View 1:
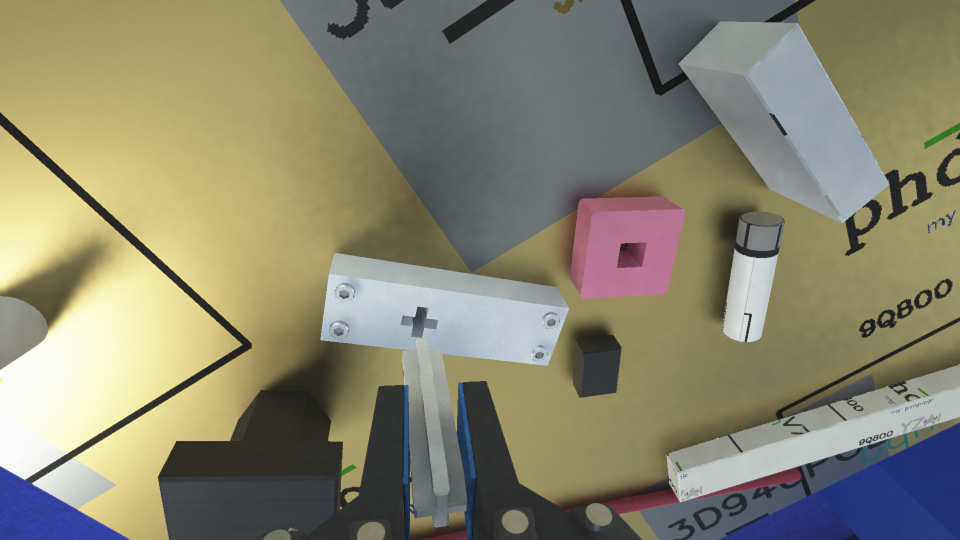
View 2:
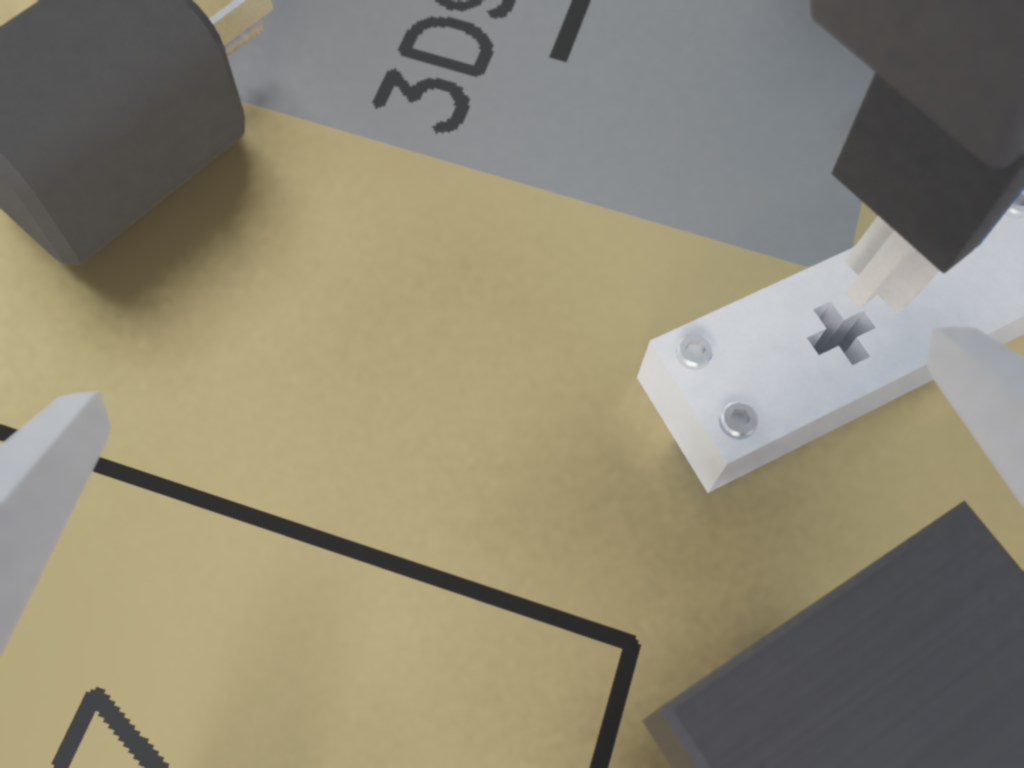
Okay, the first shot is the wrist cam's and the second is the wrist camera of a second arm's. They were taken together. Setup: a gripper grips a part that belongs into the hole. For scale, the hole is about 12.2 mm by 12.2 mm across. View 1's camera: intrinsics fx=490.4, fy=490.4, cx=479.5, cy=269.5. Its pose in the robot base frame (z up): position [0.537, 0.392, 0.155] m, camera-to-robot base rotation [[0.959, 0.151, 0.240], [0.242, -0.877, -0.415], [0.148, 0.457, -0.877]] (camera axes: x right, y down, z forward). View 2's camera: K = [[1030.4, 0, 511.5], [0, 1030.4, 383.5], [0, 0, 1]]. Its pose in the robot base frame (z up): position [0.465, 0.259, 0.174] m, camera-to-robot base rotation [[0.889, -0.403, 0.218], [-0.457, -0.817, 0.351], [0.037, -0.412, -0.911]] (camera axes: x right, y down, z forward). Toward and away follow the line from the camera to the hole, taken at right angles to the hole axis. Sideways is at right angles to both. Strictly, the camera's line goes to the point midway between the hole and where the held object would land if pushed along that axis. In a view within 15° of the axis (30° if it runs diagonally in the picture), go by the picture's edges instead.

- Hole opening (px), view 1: [419, 322]
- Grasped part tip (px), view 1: [421, 352]
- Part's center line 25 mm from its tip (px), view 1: [429, 413]
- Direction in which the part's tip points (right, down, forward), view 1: [-0.18, -0.49, 0.85]
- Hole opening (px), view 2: [841, 332]
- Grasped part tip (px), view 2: [875, 283]
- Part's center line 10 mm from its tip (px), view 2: [902, 251]
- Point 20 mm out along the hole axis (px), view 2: [883, 274]
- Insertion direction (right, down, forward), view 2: [-0.04, 0.41, 0.91]
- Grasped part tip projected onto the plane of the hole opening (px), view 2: [840, 332]
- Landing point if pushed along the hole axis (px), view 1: [419, 322]

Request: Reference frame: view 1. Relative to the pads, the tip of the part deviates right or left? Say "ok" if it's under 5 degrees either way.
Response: ok

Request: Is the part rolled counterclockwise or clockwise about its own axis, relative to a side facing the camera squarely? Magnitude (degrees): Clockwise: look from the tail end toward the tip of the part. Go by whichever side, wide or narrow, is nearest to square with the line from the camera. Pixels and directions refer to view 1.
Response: 5 degrees clockwise

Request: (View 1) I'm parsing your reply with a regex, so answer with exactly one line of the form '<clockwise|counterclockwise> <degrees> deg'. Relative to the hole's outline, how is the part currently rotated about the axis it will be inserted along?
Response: counterclockwise 11 deg

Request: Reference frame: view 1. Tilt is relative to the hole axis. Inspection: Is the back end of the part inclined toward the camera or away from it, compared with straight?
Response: The back end is inclined 2° away from the camera.

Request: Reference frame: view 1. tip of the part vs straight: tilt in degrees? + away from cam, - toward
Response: -2°

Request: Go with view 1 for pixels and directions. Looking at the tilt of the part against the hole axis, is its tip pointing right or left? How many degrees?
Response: 2 degrees left

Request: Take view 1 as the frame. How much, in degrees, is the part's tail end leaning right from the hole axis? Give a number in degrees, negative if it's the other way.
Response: 2

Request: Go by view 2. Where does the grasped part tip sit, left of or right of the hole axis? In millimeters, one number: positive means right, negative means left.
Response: -0.2

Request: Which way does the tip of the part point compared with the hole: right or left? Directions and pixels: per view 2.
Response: Left
